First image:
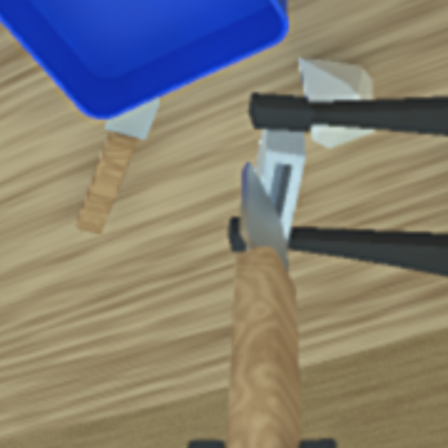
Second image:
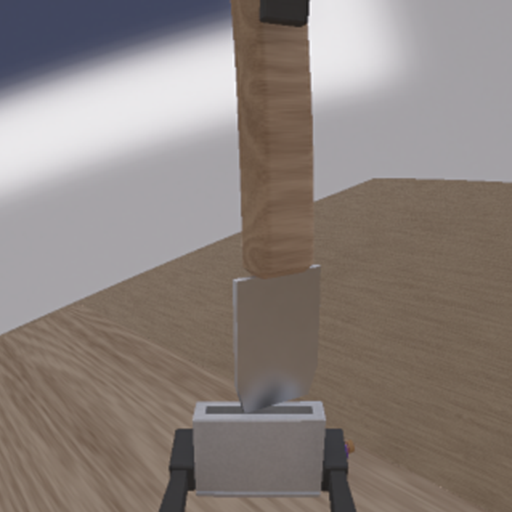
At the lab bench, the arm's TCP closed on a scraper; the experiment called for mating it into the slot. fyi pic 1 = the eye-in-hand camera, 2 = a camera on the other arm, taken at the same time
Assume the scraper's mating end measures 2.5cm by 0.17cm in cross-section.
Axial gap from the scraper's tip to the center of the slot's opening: 0.2 mm
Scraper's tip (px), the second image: (276, 403)
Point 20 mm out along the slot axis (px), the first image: (275, 253)
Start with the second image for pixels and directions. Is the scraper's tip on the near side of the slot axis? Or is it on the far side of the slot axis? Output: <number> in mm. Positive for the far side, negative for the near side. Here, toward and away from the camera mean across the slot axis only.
+3.6
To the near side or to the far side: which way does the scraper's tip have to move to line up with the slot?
Near side
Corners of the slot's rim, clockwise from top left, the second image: (206, 406), (312, 405), (313, 413), (204, 414)
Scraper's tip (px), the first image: (265, 192)
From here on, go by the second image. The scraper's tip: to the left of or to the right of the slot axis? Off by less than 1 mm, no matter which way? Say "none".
Right
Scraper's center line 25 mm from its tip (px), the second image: (278, 312)
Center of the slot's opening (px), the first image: (275, 208)
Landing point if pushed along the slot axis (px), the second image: (276, 403)
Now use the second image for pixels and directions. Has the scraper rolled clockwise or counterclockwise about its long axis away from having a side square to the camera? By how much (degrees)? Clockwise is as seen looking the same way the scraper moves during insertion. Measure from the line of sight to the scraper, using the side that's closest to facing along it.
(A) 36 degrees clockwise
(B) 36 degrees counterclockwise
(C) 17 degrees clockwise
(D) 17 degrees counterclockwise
B
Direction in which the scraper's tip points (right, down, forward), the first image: [0.14, -0.60, 0.79]
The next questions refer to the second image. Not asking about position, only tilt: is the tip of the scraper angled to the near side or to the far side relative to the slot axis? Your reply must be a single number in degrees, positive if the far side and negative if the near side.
0
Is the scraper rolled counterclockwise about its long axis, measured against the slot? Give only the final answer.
Yes
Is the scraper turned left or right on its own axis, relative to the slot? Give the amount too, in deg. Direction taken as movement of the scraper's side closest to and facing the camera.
33 degrees right
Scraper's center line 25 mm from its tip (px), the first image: (265, 247)
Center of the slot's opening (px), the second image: (259, 410)
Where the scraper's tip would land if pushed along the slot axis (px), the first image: (265, 192)
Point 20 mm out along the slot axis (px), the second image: (258, 337)
